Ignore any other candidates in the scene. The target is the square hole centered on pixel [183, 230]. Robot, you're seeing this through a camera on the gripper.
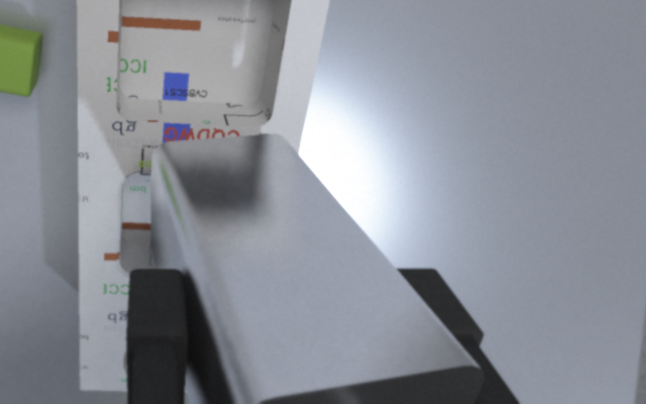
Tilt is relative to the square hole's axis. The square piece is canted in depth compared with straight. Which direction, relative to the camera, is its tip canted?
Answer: Toward the camera

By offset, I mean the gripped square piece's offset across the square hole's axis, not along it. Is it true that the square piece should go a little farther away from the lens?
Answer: Yes

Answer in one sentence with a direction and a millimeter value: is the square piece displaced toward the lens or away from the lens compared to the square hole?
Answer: It is displaced 20 mm toward the lens.

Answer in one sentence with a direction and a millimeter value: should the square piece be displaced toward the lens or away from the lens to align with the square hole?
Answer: It should be displaced 20 mm away from the lens.

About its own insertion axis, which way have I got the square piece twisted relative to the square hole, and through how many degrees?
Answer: Counterclockwise, through 3 degrees.

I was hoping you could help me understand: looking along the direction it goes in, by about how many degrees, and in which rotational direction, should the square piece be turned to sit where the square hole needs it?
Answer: 3° clockwise

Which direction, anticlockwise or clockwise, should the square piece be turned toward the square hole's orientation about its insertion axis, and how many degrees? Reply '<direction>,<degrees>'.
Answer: clockwise,3

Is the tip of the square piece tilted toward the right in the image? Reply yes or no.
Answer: no

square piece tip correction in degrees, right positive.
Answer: 9

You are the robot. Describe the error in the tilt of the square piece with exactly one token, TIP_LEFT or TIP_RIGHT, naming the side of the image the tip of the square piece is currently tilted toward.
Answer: TIP_LEFT

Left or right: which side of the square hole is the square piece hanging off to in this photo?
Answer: right

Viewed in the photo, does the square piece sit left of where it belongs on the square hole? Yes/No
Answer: No
